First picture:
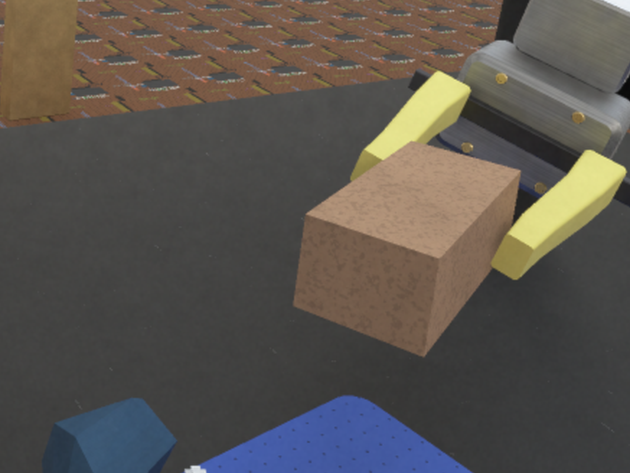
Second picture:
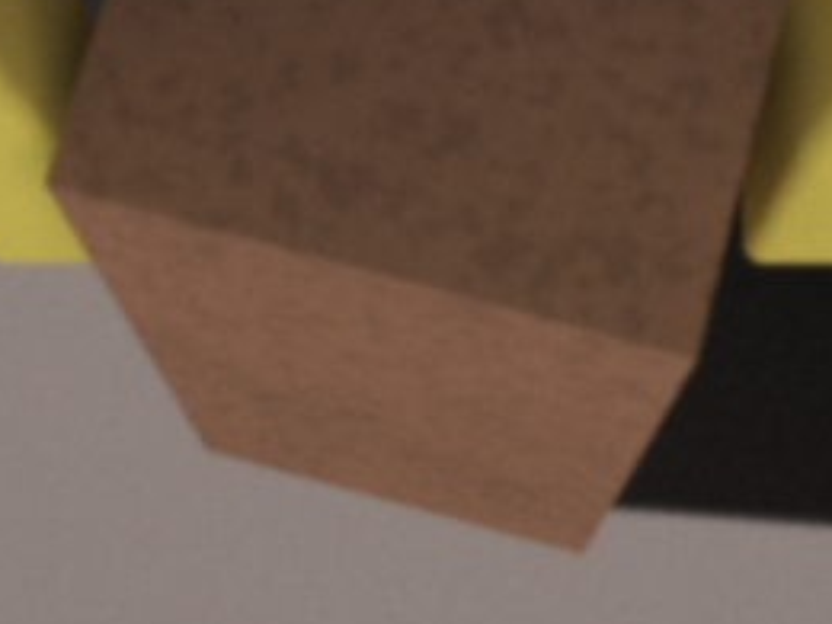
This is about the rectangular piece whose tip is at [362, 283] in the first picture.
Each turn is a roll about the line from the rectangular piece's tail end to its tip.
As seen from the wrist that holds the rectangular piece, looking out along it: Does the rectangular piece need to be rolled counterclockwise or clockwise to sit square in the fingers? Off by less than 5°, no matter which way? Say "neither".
Counterclockwise

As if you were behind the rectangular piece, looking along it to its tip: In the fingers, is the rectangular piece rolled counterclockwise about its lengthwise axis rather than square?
No

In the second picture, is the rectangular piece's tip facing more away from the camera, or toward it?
Away
